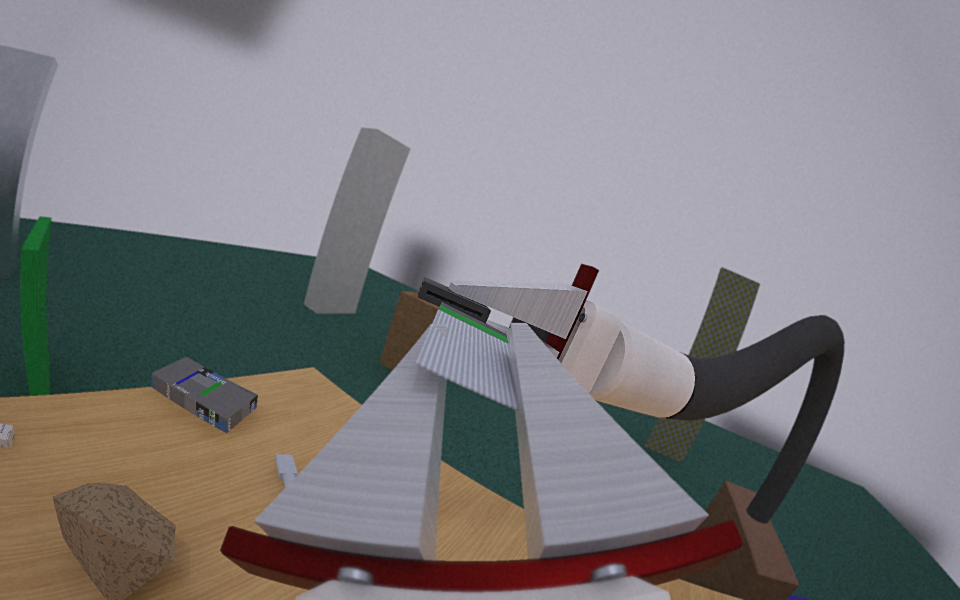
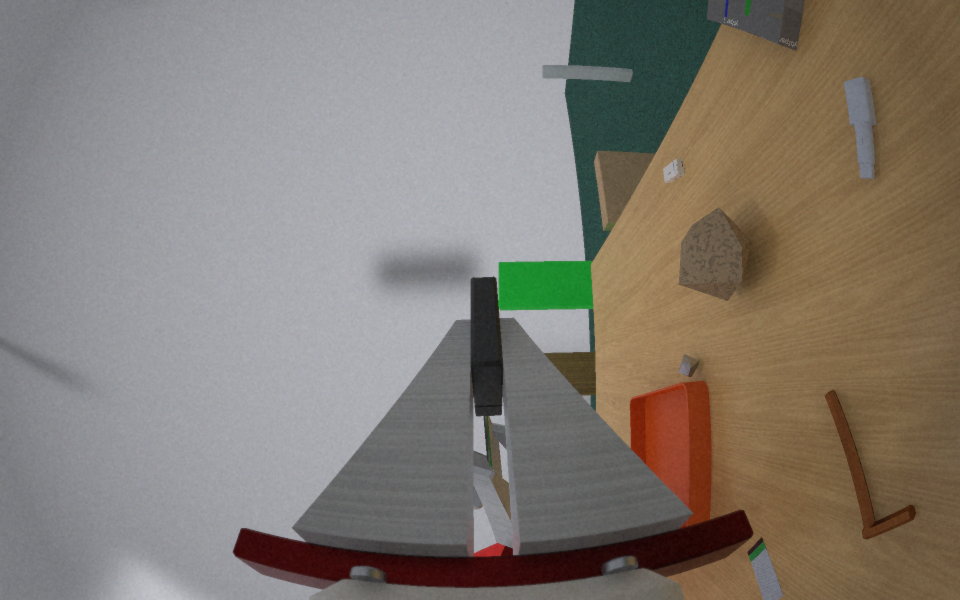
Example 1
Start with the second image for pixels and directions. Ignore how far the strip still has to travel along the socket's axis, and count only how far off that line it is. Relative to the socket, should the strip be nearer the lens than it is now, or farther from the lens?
Farther

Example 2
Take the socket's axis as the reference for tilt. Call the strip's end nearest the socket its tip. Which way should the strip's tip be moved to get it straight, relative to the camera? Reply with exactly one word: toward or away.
away

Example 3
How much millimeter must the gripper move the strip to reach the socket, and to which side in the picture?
1 mm to the right

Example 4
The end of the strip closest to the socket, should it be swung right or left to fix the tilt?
It should be swung right.

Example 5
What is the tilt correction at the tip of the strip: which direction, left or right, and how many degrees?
Right, 7°

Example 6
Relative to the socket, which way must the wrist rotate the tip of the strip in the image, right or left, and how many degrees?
Right, 7 degrees
